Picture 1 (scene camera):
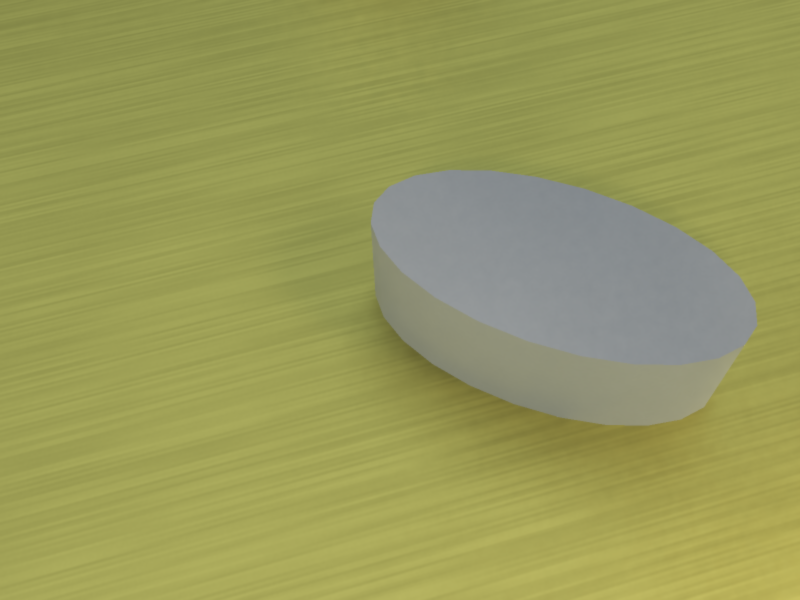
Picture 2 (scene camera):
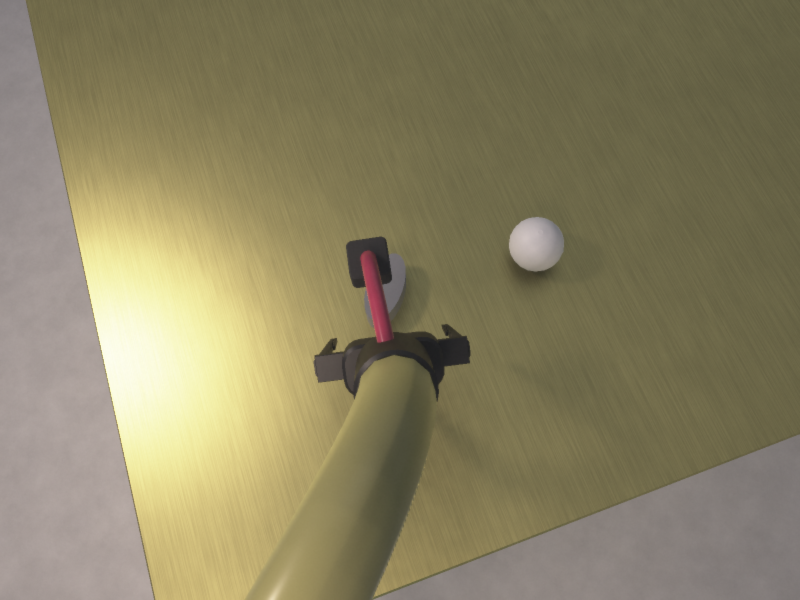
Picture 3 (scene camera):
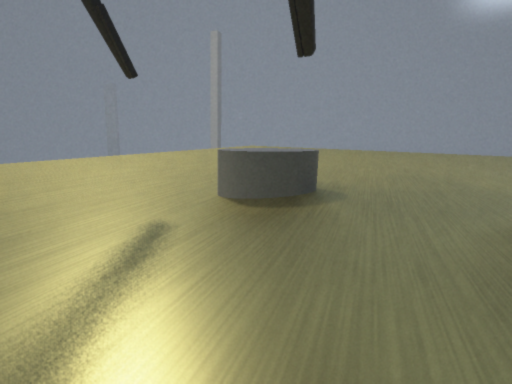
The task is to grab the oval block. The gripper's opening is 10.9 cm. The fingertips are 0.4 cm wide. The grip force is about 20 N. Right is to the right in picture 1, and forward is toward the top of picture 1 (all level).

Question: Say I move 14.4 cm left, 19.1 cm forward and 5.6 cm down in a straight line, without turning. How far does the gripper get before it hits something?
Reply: About 13.3 cm
